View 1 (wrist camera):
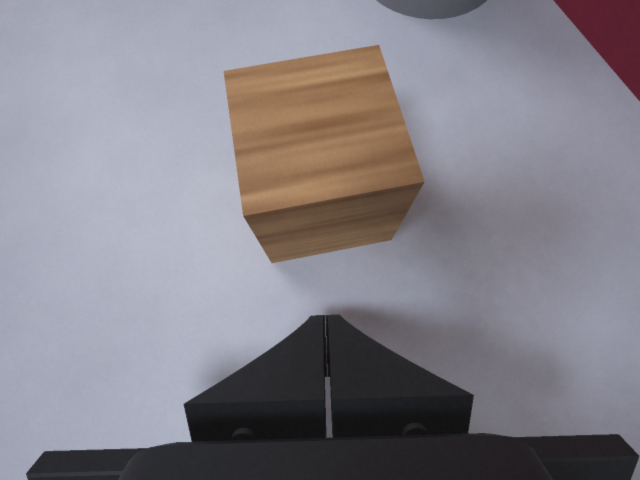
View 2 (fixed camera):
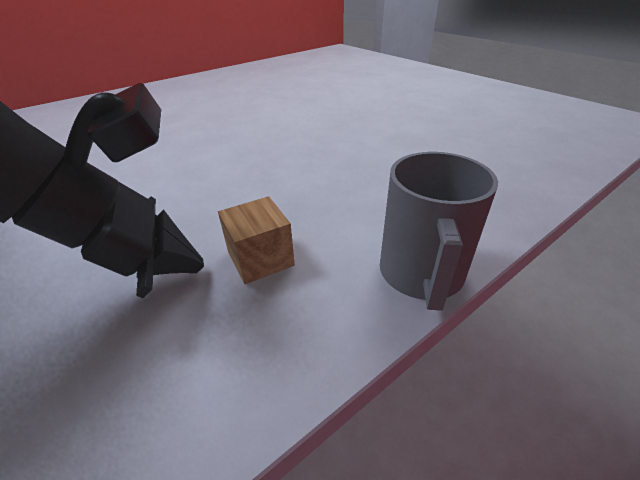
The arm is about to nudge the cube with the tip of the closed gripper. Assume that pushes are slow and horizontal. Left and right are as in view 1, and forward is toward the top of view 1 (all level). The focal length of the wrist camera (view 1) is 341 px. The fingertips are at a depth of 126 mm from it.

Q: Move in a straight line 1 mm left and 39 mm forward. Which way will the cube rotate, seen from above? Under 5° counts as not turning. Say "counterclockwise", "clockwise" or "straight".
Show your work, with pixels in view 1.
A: The push goes from [325, 326] to [321, 229].
In view 1, it goes mostly up.
The center of mass is at [319, 167]. Projected to the push's height, it's at [319, 188].
The push's line passes through the center of mass.
Pushing up, through the center of mass, slides it with almost no turn.
Answer: straight

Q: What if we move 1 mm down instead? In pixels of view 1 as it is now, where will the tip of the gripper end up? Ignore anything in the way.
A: [325, 327]

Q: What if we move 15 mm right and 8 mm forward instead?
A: [365, 305]
